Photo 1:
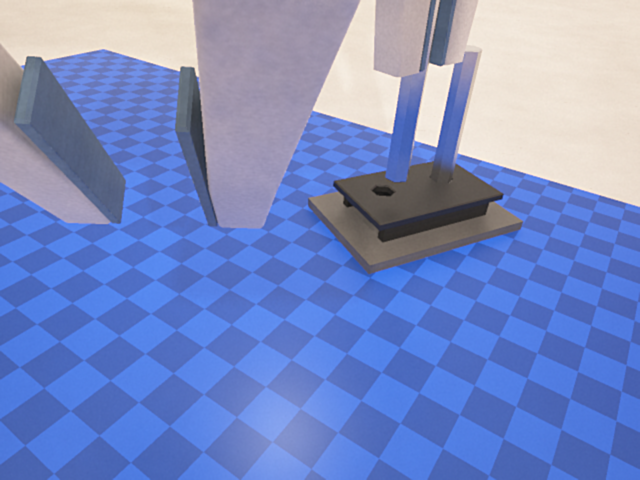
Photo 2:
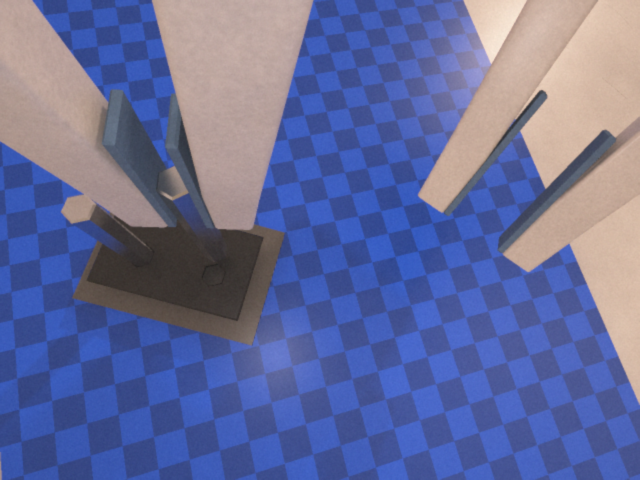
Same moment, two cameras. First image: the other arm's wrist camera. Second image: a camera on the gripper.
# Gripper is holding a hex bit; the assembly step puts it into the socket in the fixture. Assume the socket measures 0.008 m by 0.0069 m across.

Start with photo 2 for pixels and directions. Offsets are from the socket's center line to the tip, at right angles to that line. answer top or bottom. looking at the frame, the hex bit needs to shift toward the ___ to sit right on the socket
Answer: bottom
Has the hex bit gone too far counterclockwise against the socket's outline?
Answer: Yes
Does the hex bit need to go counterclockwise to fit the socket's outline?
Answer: No
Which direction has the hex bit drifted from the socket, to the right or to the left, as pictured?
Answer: It has drifted to the right.
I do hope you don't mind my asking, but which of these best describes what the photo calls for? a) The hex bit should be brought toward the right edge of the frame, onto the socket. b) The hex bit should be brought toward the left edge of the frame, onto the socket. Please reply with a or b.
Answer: b
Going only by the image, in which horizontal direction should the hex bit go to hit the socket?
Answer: Leftward
